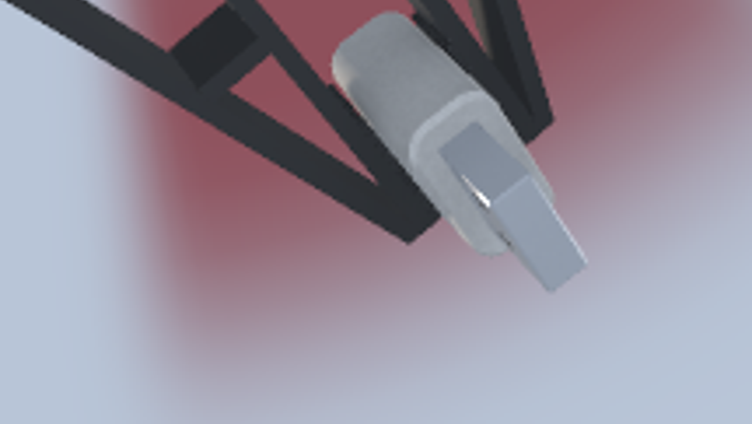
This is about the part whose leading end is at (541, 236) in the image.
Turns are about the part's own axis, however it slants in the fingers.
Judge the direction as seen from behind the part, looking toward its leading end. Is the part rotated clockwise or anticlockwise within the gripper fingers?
Anticlockwise

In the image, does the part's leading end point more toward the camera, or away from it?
Toward

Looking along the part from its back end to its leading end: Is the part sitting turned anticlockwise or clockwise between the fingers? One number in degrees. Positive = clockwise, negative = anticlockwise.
-3

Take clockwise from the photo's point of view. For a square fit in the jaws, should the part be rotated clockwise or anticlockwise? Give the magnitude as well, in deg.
Anticlockwise, 3 degrees

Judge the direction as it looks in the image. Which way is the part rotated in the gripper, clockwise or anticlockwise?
Clockwise
